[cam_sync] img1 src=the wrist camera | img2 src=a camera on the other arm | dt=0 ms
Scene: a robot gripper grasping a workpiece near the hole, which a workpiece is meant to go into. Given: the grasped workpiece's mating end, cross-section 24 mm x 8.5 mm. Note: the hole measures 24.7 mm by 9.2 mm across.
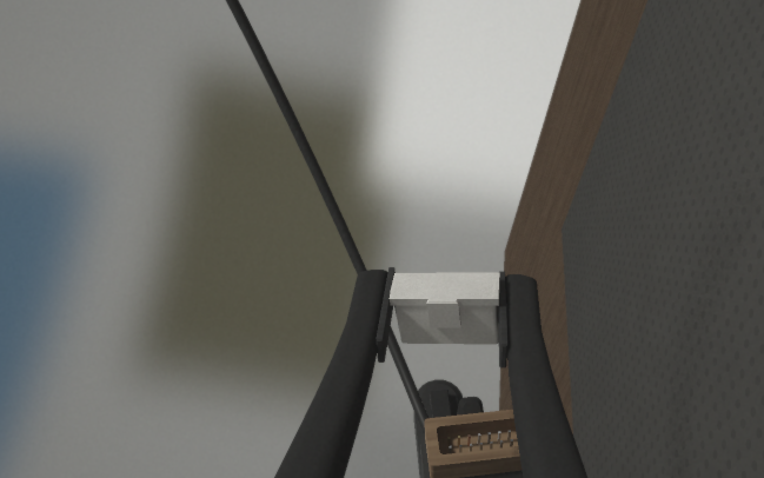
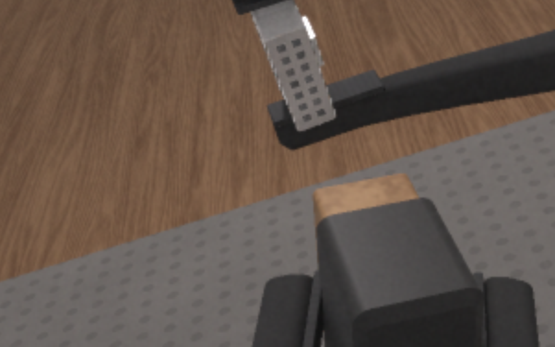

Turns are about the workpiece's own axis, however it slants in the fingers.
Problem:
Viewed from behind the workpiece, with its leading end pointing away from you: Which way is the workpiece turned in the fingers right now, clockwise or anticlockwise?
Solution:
clockwise
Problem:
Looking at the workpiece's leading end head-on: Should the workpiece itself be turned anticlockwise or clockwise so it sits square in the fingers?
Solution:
clockwise
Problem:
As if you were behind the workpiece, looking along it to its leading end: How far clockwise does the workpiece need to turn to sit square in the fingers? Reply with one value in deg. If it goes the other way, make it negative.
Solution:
-3
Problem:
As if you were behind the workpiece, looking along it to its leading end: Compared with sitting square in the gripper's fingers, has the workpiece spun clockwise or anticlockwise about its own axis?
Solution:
clockwise
